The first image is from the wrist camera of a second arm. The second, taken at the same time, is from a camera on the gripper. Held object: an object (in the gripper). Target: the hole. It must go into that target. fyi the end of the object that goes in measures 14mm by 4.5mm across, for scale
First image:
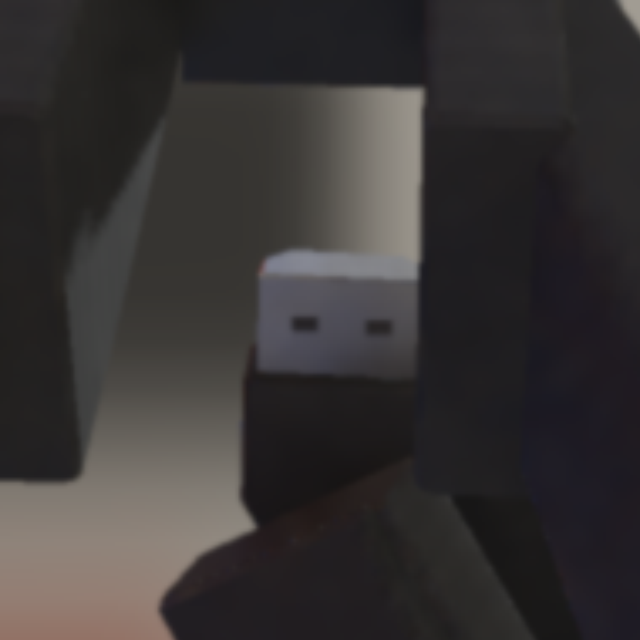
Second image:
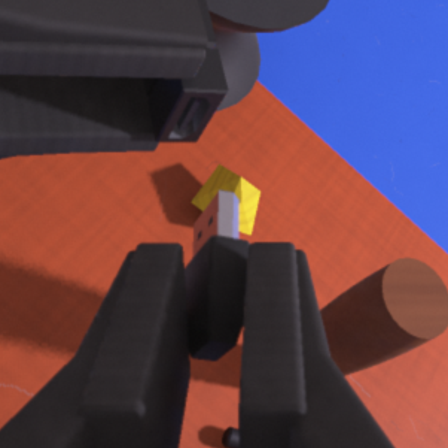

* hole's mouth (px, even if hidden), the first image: x=306, y=54
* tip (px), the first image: x=345, y=264
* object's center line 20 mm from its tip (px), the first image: x=337, y=480
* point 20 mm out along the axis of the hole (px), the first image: x=309, y=252
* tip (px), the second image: x=217, y=208
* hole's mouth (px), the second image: x=191, y=118
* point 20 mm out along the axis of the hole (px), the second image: x=211, y=211
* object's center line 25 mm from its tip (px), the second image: x=213, y=343
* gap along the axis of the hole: 21.1 mm
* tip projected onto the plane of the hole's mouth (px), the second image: x=195, y=109
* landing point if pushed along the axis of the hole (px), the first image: x=345, y=56
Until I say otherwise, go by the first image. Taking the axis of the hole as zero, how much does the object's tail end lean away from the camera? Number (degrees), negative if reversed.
-14
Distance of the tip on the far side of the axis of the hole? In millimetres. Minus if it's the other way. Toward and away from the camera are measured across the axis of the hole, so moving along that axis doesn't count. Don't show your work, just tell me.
-0.4
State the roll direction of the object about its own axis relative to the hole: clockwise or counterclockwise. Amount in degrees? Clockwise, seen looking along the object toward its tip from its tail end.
0°
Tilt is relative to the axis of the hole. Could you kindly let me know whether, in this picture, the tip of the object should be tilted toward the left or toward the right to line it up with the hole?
The tip should be tilted toward the left.
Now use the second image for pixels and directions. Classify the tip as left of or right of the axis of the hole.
right
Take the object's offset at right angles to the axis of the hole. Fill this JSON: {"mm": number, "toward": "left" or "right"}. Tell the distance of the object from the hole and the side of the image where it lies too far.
{"mm": 1.2, "toward": "right"}
